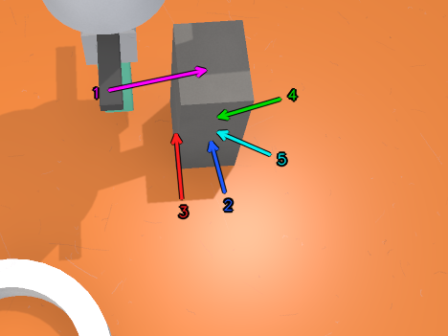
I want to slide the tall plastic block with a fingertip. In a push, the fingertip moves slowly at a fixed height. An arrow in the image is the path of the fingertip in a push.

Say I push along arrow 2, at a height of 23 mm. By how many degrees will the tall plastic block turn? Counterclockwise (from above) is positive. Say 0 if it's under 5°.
0
